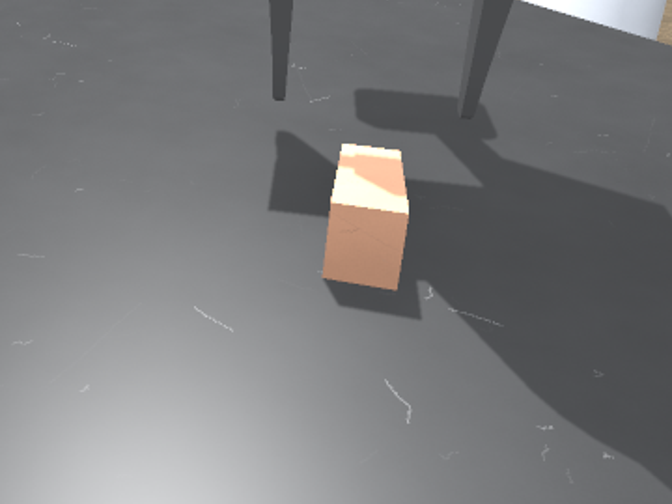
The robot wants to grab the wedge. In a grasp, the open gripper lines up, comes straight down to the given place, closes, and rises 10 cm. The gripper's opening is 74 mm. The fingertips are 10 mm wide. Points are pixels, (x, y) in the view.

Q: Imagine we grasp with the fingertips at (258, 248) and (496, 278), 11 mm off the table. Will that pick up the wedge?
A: Yes
